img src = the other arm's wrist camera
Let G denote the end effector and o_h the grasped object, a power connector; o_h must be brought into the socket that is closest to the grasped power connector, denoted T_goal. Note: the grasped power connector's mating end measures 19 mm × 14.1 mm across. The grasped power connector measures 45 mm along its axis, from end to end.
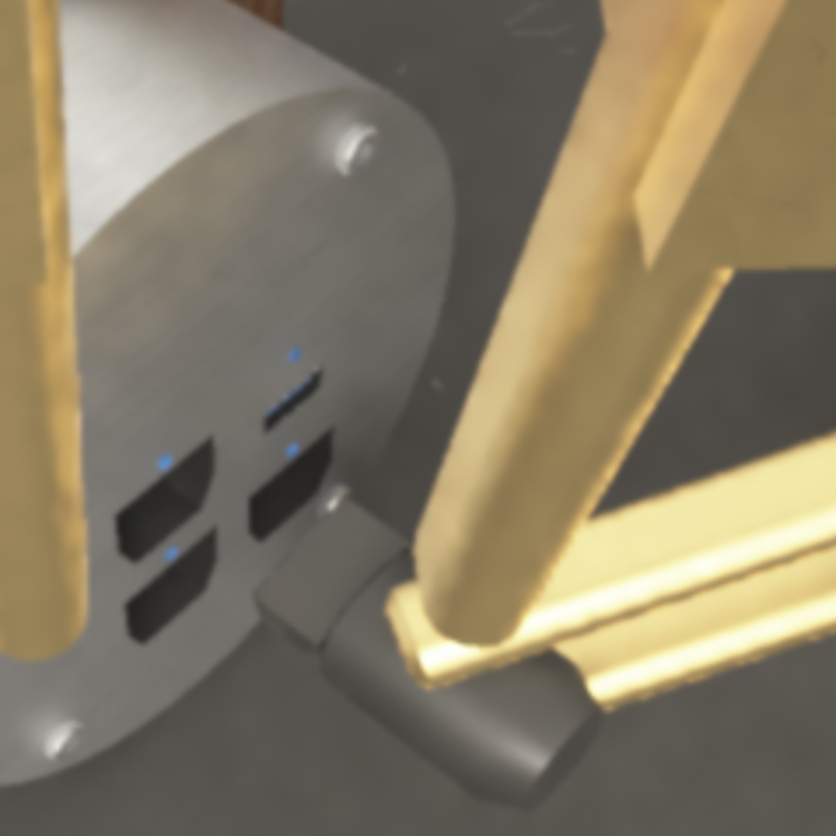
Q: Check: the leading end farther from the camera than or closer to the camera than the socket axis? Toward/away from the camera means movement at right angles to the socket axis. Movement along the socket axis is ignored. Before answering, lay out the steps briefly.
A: Leading end at [303, 566], socket at [166, 506]
Gap along the axis ≈ 20.6 mm
Pushed straight in, it lands at [197, 487]
Its miss has a component of 13.1 px farther from the camera
Scale that way ≈ 3.1 px/mm
Offset = 13.1 / 3.1 = 4.2 mm
Answer: farther
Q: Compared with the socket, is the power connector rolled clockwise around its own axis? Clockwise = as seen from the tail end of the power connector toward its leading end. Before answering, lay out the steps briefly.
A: Across its leading end, its midline runs from [258, 615] to [348, 518]
Matched to the socket, that would run from [257, 608] to [349, 526]
So it's rolled about 13° counterclockwise
Answer: no
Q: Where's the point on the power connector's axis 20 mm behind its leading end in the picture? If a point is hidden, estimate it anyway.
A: [415, 649]
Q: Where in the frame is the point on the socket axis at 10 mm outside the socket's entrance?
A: [217, 544]
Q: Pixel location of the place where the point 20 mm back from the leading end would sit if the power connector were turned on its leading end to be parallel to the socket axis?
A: [415, 650]
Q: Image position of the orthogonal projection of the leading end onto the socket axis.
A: [273, 587]
